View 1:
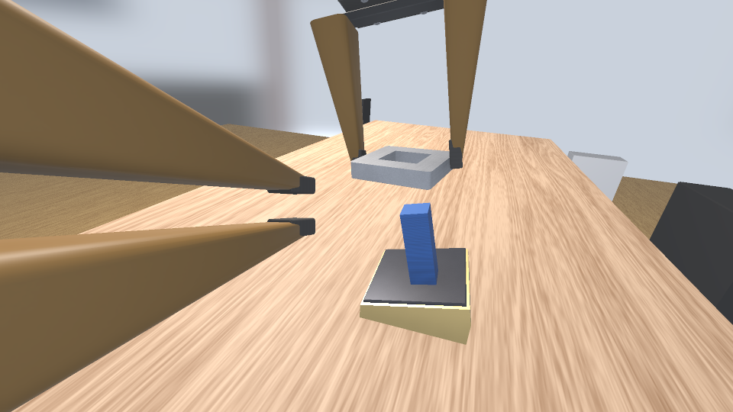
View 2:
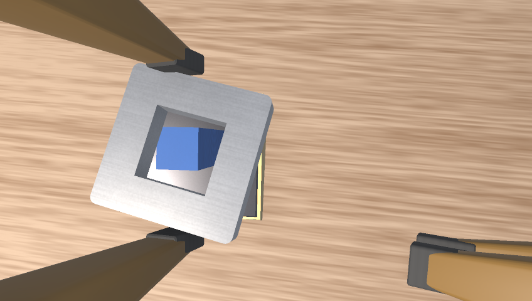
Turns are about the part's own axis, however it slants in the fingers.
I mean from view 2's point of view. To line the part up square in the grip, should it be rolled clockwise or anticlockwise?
Anticlockwise
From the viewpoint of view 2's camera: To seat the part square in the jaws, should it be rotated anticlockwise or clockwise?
Anticlockwise
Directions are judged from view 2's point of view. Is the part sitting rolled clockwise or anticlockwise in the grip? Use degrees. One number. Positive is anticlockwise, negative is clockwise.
-15.3
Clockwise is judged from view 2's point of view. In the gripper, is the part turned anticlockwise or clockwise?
Clockwise
